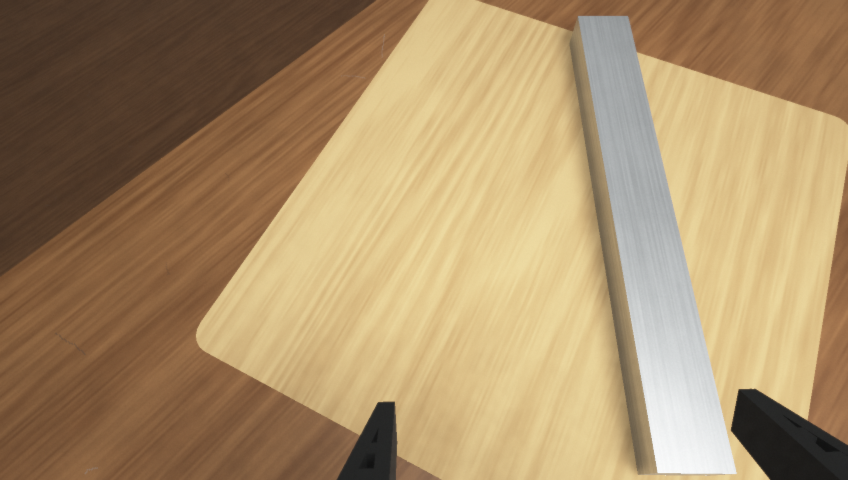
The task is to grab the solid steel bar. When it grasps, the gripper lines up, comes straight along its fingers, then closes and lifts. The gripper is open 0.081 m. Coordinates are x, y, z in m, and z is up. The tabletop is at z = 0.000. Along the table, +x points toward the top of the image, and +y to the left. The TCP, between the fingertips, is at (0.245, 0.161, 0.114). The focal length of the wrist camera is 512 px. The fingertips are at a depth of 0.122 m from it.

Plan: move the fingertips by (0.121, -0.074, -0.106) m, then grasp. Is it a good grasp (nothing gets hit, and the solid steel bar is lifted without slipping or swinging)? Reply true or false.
true

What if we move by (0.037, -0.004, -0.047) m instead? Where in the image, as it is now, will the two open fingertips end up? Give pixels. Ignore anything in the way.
(418, 329) and (648, 321)

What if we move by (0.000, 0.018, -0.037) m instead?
(344, 437) and (611, 428)

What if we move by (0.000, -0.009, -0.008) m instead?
(433, 426) and (752, 414)
